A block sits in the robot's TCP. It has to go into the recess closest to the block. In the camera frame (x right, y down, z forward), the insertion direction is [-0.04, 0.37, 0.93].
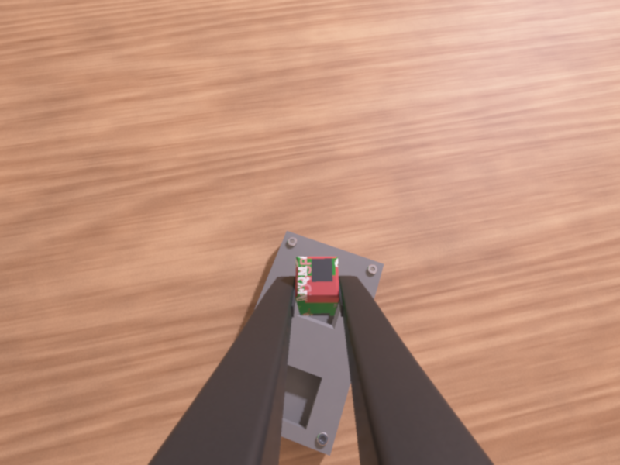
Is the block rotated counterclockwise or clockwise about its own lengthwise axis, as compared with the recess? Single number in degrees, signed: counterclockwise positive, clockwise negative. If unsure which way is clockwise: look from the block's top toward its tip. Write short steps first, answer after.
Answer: Across its tip, its midline runs from (302, 299) to (331, 299)
Matched to the recess, that would run from (303, 294) to (330, 304)
So it's rolled about 20° counterclockwise
=> 20
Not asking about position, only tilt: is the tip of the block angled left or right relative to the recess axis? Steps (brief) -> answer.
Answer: Tip at (317, 299)
30 mm back along its center line: (316, 283)
If it were straight, that would be at (321, 285)
The difference has a component of 4.3 px left
At about 2.58 px/mm, that's 4.3 / 2.58 = 1.7 mm
Its top leans asin(1.7 / 30) = 3° that way, so its tip points right
=> right
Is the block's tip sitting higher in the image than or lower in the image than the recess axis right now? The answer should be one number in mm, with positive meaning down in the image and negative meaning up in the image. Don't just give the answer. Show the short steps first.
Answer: Tip at (317, 299), recess at (321, 303)
Gap along the axis ≈ 24.1 mm
Pushed straight in, it lands at (314, 307)
Its miss has a component of 3.9 px down in the image
Scale that way ≈ 1.89 px/mm
Offset = 3.9 / 1.89 = 2.1 mm
=> 2.1
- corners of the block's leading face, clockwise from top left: (302, 285), (331, 285), (331, 313), (302, 314)
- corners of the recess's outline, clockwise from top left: (312, 283), (341, 294), (332, 324), (301, 313)
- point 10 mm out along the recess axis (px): (323, 300)
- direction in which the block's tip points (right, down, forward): [0.02, 0.39, 0.92]
